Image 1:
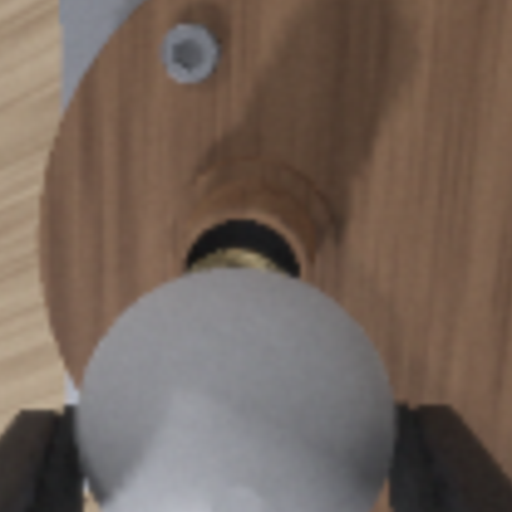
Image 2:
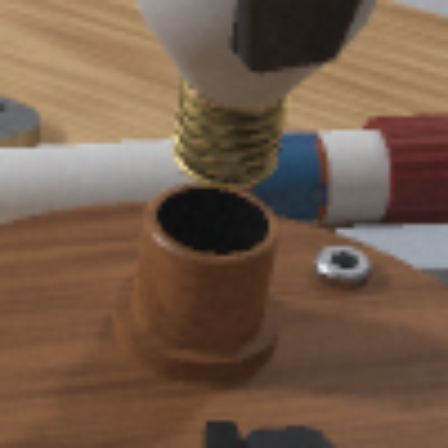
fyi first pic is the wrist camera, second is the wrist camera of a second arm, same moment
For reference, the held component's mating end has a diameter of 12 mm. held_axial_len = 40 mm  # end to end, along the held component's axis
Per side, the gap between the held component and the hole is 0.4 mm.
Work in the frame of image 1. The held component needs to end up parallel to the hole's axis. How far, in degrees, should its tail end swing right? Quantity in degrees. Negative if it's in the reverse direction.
-6
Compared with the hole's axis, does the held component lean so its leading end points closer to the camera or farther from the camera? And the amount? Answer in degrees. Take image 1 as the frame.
closer, 2°
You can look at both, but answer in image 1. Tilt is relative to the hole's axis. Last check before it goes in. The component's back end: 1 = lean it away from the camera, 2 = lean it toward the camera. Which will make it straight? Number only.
2
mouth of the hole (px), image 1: (241, 275)
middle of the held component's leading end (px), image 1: (234, 300)
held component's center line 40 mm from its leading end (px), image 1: (236, 504)
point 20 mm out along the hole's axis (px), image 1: (223, 340)
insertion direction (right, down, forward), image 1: [0.07, -0.37, 0.92]
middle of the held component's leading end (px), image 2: (224, 157)
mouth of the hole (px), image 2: (212, 220)
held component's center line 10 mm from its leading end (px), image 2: (235, 86)
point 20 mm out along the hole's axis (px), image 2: (238, 71)
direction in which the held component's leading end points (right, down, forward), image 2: [-0.02, 0.70, 0.71]
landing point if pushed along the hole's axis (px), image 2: (213, 220)
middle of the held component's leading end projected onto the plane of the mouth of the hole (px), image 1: (242, 274)
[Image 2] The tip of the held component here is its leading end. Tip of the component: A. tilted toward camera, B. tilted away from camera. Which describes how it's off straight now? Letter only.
B
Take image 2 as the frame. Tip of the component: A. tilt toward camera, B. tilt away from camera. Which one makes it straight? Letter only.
A
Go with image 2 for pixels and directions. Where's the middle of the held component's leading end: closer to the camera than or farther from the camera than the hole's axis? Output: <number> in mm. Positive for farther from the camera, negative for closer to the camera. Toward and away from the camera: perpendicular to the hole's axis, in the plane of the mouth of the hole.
0.0
